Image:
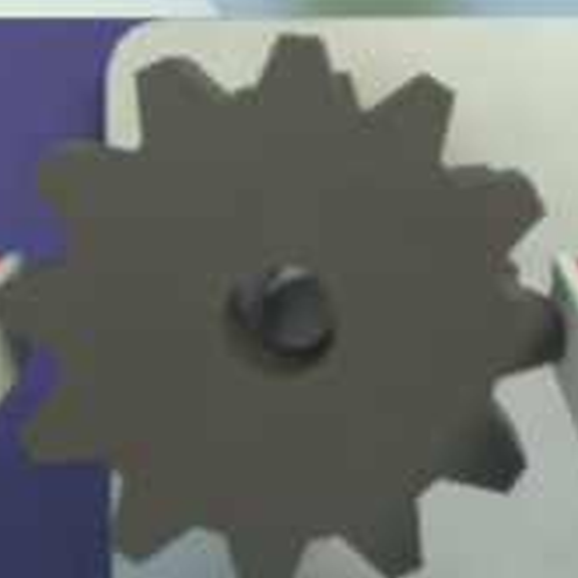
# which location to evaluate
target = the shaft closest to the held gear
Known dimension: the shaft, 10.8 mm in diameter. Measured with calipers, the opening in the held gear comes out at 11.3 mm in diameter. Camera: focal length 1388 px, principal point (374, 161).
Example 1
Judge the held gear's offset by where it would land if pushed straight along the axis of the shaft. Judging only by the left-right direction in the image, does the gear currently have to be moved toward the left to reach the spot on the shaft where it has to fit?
No
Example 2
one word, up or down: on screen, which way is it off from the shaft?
up
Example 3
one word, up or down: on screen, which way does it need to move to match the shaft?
down
